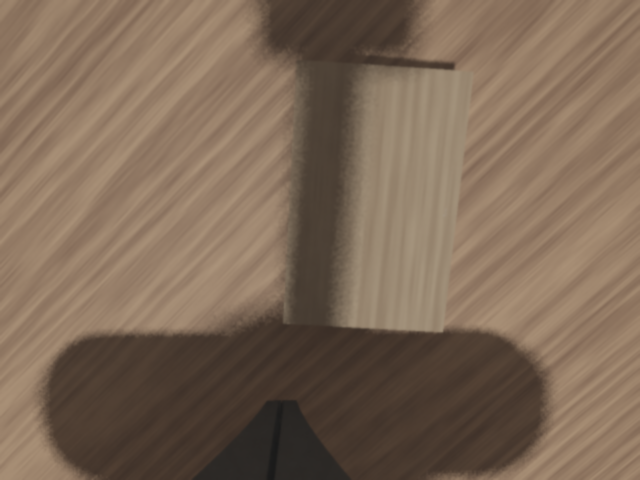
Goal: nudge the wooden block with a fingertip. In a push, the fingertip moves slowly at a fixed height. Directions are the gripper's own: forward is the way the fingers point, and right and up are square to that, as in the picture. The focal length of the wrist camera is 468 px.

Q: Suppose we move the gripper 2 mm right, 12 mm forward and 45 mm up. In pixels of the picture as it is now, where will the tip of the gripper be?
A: [286, 255]

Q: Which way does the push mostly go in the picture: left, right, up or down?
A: up

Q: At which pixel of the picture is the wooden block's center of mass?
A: [368, 199]

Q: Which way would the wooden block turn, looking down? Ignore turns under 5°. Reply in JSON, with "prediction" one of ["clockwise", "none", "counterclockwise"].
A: {"prediction": "clockwise"}

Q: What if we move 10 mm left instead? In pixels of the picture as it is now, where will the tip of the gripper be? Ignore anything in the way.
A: [249, 408]

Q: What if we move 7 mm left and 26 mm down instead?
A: [264, 469]
